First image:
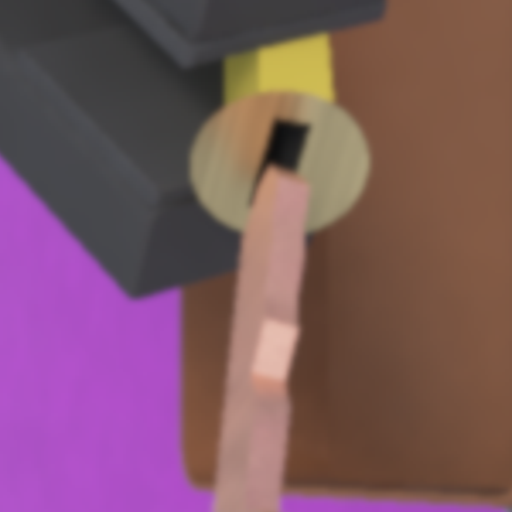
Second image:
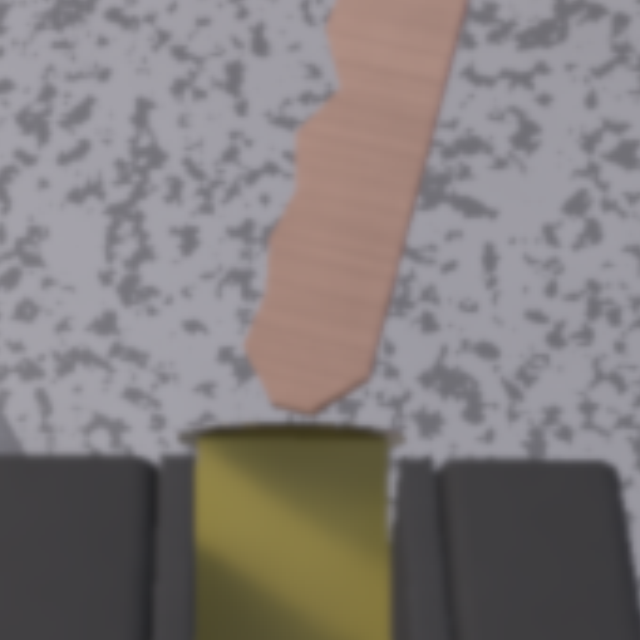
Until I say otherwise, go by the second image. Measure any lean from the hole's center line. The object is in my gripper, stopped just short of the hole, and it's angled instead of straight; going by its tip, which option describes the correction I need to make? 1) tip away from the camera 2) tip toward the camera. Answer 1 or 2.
2

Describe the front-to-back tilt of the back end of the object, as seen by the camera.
Leaning toward the camera

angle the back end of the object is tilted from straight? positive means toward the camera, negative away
+2.3°

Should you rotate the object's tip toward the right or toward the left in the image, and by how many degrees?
Toward the right, 14.5°

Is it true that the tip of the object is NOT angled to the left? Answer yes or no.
no
